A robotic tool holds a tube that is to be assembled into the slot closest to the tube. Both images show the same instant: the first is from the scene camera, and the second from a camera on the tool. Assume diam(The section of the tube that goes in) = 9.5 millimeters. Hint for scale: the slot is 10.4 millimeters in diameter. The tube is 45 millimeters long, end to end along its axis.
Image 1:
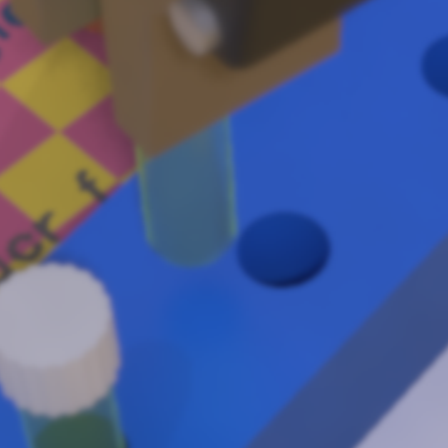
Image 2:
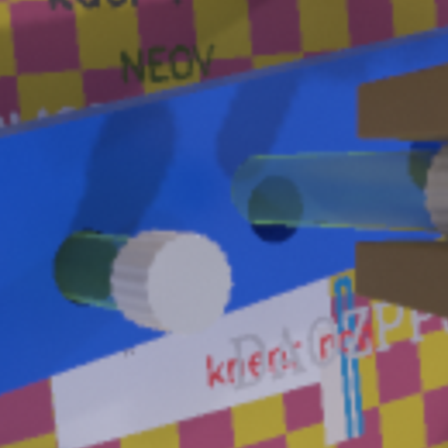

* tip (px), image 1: (191, 234)
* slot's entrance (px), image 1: (283, 249)
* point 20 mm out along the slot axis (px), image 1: (274, 134)
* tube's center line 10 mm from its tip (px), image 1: (186, 174)
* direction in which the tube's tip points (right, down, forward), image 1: [0.01, 0.60, 0.80]
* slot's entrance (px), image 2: (275, 209)
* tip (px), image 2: (255, 189)
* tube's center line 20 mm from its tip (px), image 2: (355, 190)
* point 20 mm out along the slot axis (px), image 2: (366, 214)
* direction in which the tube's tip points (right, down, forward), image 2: [-0.54, -0.02, 0.84]
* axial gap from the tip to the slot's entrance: 7 mm
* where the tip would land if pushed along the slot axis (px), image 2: (225, 188)
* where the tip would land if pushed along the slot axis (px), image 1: (197, 275)
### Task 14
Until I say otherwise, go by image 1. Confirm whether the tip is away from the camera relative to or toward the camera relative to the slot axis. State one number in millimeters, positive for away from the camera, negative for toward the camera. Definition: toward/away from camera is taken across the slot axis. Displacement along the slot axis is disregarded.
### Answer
-2
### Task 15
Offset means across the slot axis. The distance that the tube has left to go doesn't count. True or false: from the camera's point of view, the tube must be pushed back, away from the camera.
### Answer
True
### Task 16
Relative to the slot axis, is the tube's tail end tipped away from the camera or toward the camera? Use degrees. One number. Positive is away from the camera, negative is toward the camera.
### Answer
+1.5
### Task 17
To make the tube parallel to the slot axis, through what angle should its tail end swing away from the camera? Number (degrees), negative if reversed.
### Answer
-1.5
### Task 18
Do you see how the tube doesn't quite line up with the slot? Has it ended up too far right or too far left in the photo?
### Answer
It's ended up too far left.
